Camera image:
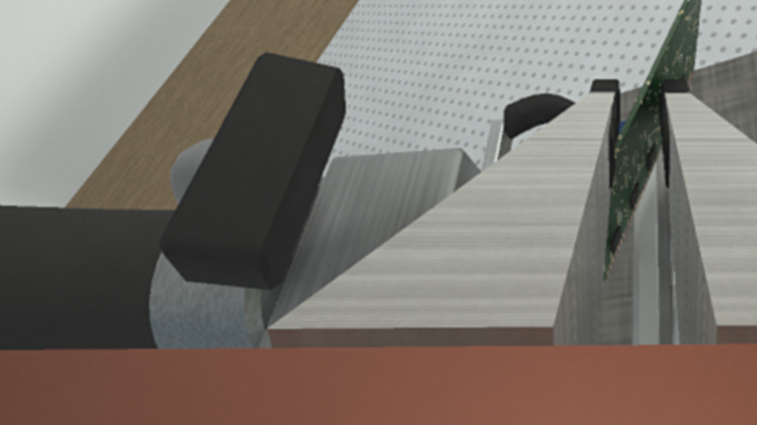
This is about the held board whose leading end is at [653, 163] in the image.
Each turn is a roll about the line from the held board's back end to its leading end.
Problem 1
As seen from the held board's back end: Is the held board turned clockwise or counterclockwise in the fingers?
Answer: Clockwise
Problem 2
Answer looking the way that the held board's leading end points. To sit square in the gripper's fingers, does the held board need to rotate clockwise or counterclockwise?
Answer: Counterclockwise
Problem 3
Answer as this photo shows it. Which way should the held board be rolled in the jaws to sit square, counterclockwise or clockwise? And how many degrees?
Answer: Counterclockwise, 21 degrees
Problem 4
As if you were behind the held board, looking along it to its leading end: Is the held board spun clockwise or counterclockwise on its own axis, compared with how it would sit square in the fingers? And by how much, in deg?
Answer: Clockwise, 21 degrees
